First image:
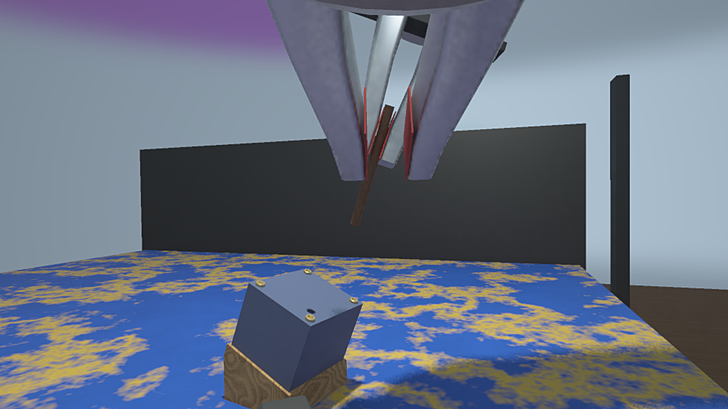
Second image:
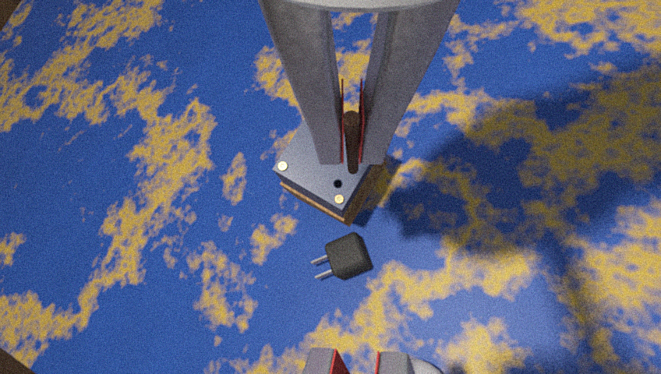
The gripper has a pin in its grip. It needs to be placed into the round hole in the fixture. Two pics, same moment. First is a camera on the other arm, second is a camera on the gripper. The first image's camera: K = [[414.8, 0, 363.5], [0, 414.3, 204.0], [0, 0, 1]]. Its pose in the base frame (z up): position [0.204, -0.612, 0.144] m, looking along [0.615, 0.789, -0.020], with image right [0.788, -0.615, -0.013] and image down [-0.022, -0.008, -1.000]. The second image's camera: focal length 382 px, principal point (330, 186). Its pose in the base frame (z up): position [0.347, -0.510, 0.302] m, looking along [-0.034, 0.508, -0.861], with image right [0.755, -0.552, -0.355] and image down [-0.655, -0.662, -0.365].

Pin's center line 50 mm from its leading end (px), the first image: (378, 145)
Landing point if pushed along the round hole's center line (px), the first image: (322, 319)
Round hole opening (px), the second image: (338, 183)
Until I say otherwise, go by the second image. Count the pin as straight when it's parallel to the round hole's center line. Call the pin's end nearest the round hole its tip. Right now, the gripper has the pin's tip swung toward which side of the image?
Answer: Right
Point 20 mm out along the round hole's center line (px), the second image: (337, 177)
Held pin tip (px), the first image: (354, 224)
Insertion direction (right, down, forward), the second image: [0.03, 0.19, 0.98]
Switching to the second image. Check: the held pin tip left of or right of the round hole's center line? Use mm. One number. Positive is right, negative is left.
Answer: 8.8
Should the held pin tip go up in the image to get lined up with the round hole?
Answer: Yes
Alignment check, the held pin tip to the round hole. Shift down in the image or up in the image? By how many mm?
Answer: Up, 5.9 mm
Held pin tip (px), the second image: (353, 169)
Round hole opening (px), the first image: (311, 310)
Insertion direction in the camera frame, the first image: [-0.31, 0.93, 0.22]
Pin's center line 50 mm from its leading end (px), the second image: (352, 139)
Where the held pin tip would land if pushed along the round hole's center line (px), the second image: (350, 191)
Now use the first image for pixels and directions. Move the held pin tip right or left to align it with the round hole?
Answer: Left
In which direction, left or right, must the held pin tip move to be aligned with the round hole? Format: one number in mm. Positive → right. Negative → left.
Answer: -8.9
